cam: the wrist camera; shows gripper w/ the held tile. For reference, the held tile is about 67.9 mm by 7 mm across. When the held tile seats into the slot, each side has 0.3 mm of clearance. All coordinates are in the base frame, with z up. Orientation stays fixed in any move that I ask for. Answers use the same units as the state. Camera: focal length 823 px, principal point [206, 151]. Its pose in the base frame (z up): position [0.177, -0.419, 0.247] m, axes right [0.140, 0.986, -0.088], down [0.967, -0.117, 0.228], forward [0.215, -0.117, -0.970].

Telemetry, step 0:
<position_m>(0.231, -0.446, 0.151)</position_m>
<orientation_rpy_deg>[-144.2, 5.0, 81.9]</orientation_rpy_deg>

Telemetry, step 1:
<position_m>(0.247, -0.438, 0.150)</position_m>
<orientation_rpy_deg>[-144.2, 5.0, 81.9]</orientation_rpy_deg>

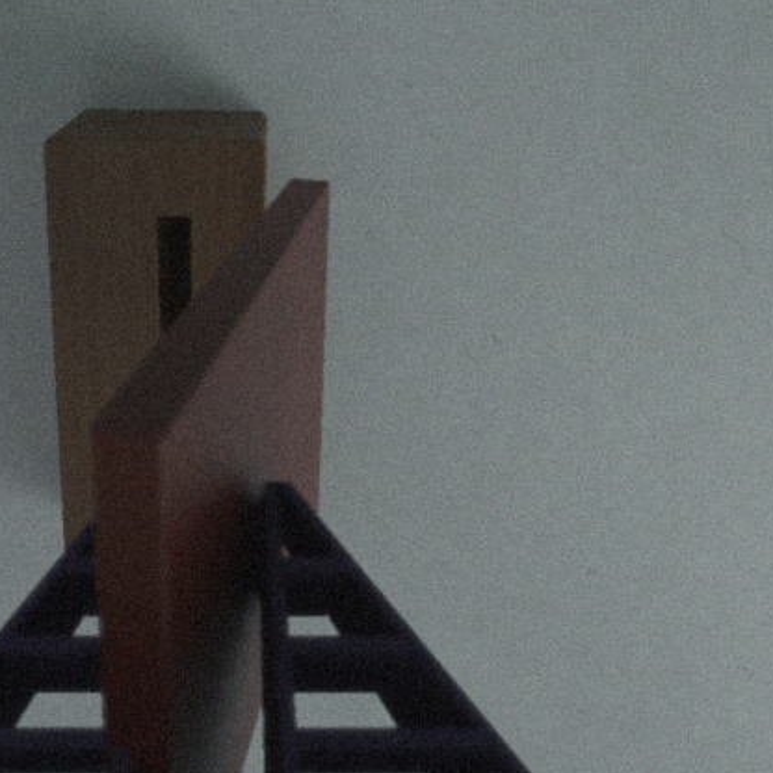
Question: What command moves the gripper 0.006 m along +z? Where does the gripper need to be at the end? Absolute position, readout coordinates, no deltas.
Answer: (0.247, -0.438, 0.156)
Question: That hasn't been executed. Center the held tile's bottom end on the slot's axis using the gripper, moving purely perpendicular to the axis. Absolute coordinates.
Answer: (0.261, -0.469, 0.150)
